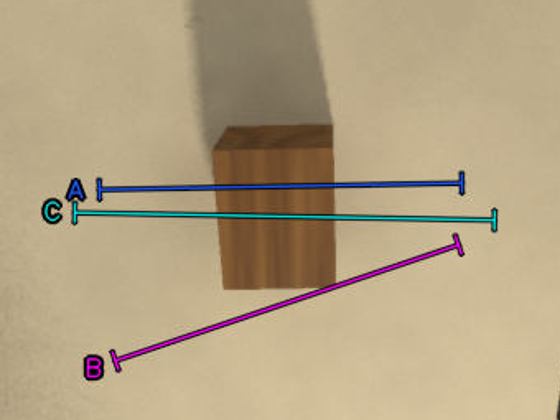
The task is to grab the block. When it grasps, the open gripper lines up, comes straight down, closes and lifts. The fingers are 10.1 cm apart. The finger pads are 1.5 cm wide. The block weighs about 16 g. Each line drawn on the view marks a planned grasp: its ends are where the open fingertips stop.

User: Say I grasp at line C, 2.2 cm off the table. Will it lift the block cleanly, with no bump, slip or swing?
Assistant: Yes.
